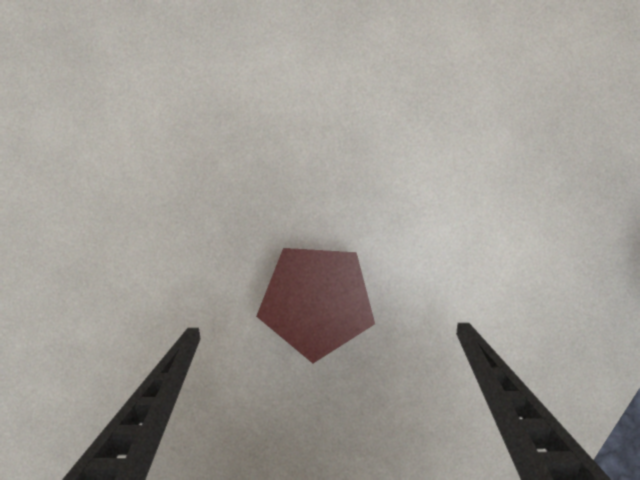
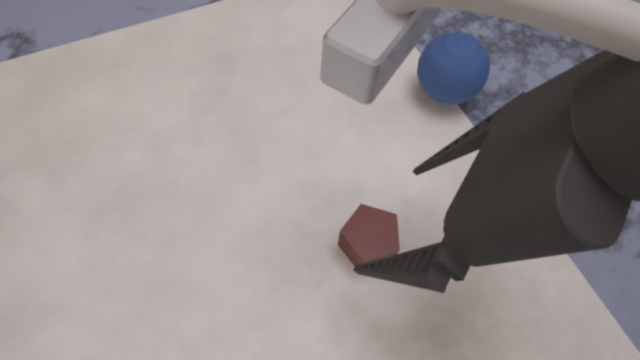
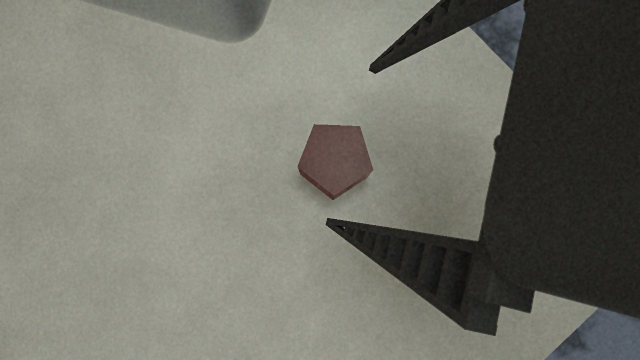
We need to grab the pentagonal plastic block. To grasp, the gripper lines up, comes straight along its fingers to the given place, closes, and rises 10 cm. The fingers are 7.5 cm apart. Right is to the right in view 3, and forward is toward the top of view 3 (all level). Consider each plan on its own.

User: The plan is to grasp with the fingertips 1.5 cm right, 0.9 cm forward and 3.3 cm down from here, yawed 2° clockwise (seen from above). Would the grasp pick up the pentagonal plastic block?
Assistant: No.

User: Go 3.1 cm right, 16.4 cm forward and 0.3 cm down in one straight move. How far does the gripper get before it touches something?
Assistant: About 9.3 cm

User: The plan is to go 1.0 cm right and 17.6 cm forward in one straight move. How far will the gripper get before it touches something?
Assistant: About 9.3 cm
